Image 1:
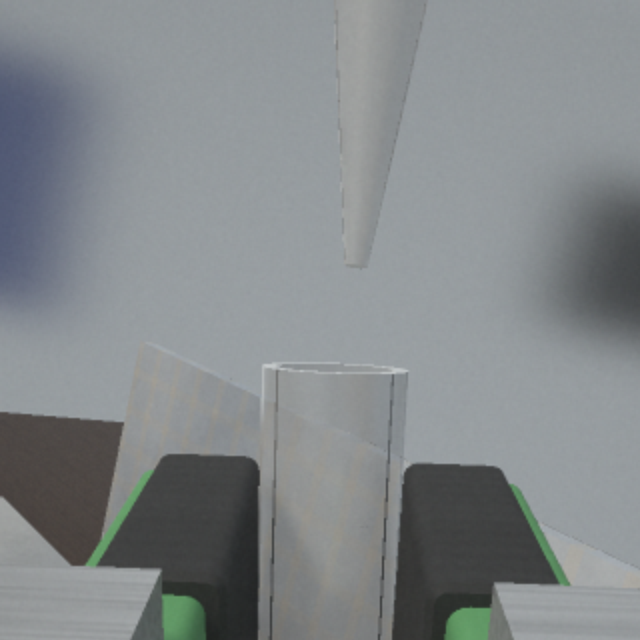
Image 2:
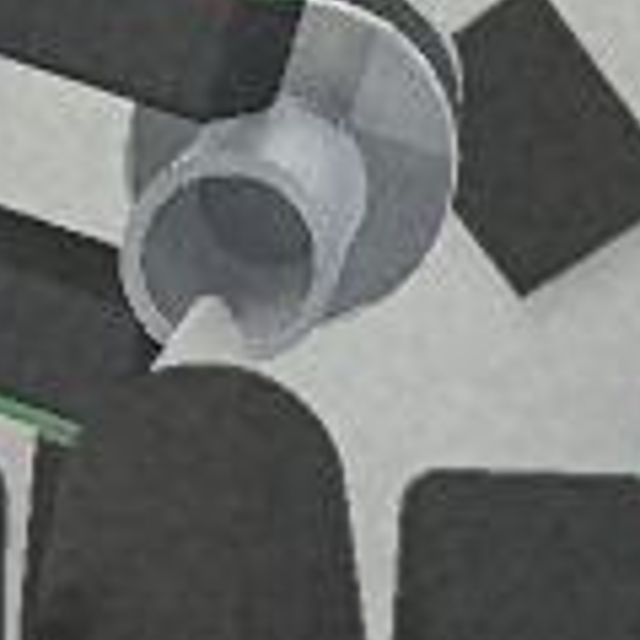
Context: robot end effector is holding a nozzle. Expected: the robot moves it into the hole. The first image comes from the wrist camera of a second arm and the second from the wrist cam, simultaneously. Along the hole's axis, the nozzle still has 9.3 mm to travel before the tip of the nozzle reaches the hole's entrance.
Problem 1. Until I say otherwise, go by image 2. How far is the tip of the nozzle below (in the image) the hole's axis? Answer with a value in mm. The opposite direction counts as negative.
1.6
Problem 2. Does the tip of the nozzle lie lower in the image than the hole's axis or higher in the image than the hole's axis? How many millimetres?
lower, 1.6 mm
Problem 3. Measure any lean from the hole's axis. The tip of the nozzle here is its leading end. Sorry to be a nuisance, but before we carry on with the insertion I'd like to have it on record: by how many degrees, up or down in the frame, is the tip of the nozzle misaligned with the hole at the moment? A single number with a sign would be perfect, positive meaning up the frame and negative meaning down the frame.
+5°
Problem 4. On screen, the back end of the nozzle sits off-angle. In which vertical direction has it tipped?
Down
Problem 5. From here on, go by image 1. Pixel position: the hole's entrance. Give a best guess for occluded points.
(335, 367)
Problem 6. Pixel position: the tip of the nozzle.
(355, 266)
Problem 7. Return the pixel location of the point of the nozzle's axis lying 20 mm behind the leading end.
(376, 40)
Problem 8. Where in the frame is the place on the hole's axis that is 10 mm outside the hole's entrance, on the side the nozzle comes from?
(339, 257)
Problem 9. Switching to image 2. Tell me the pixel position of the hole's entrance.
(227, 261)
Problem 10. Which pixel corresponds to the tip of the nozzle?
(210, 312)
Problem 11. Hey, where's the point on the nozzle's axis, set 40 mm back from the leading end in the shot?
(201, 560)
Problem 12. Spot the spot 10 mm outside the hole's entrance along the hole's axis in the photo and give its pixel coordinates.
(210, 288)
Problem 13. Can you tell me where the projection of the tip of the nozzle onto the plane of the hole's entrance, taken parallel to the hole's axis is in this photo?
(226, 285)
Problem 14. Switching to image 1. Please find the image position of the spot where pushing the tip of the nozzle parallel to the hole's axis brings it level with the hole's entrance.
(351, 368)
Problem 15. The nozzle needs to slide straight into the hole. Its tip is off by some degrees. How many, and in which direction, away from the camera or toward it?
7 degrees, toward the camera.
